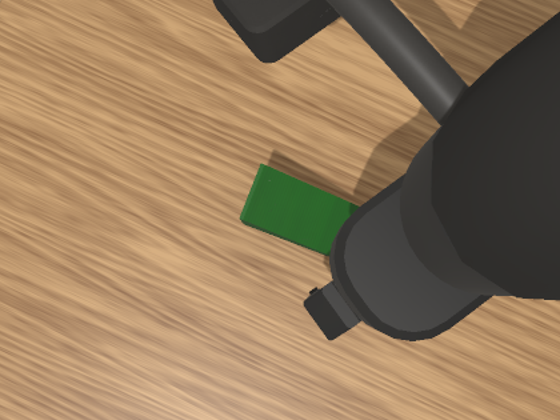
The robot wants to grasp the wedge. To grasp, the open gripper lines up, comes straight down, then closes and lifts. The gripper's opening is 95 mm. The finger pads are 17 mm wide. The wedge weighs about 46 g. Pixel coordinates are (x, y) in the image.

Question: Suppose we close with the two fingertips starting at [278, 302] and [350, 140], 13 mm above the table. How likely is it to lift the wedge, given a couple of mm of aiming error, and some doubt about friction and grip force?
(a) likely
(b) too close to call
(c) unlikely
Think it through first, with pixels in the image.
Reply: Way in: clear.
The fingers overlap it by 14 mm from their tips.
Width at the pads: 30 mm
Once gripped, the pads press on it head-on.
Weight: about 46 g
Center of mass: [303, 215], 6 mm horizontally from the middle of where it's gripped
The pads can hold that.
Answer: a
